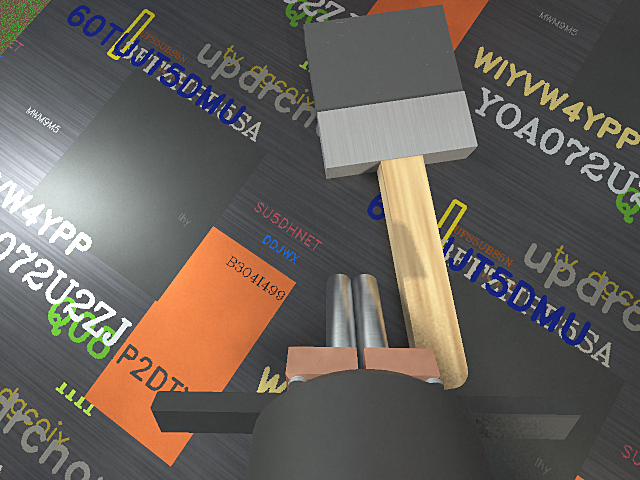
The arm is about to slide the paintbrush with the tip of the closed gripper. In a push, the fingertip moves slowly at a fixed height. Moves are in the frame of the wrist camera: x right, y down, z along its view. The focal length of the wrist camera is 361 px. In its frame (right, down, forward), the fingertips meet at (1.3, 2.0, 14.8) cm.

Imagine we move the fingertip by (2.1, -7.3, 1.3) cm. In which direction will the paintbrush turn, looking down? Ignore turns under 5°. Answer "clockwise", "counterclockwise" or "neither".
neither
